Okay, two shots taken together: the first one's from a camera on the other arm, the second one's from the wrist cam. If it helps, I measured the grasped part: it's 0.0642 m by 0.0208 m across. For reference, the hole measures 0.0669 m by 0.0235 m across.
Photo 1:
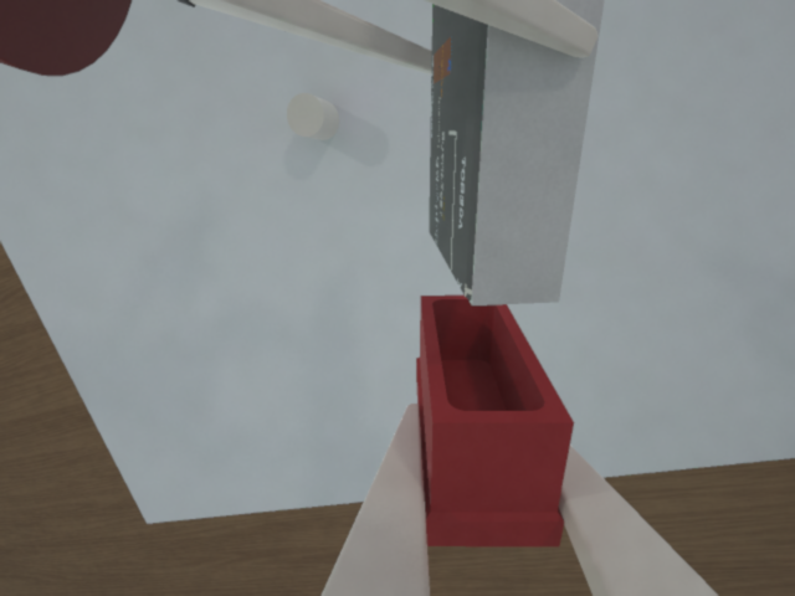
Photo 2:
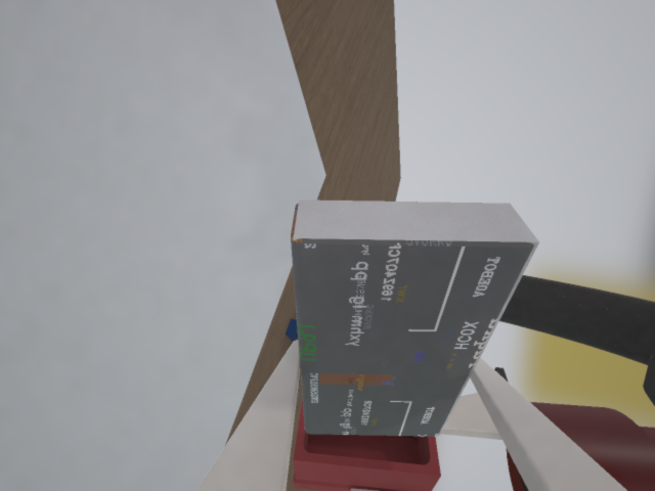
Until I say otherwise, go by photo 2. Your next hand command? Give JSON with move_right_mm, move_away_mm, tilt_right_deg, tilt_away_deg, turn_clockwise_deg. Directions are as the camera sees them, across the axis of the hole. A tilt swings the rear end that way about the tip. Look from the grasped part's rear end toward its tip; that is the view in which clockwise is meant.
{"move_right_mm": -0.1, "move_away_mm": 0.9, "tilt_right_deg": 0, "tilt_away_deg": 0, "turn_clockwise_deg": 4}
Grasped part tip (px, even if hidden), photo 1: (478,258)
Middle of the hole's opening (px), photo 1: (476,341)
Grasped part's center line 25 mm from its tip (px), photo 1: (484,166)
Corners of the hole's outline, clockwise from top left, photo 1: (431,299), (492,298), (549,410), (449,411)
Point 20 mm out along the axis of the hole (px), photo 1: (480,281)
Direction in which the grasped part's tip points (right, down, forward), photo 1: [0.01, 0.92, 0.39]
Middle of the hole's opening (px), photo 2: (366,434)
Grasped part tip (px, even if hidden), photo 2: (370,413)
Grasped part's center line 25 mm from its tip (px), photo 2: (375,387)
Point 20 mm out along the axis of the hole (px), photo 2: (369,418)
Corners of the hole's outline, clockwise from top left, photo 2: (308,407), (425,418), (431,465), (302,452)
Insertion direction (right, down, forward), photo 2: [-0.01, 0.78, 0.63]
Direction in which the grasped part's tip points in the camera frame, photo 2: [-0.01, 0.78, 0.63]
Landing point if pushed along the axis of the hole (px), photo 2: (366,436)
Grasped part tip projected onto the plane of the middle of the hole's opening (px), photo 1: (473,341)
